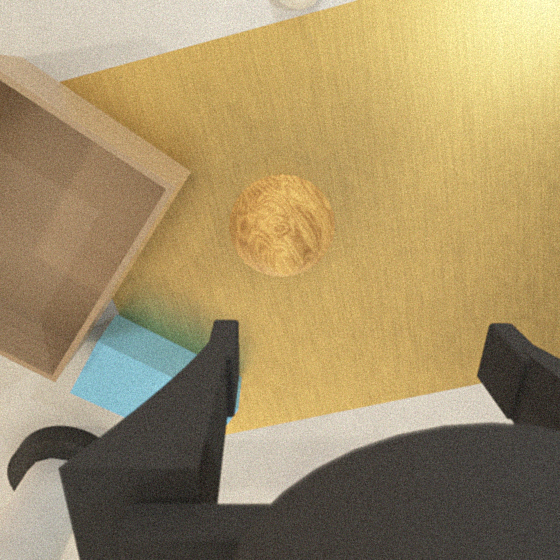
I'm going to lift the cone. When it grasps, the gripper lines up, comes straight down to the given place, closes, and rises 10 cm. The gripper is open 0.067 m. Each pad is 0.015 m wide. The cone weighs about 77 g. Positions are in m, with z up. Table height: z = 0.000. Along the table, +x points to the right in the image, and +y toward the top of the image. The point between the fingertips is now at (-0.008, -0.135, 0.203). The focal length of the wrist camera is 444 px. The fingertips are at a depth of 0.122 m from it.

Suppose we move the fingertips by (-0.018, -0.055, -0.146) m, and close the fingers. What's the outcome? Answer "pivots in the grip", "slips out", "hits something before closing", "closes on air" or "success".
closes on air

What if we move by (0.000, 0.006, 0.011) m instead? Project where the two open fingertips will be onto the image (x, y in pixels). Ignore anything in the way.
(235, 349) and (506, 352)

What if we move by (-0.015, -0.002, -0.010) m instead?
(192, 334) and (416, 337)

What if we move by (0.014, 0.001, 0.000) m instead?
(290, 343) and (532, 346)
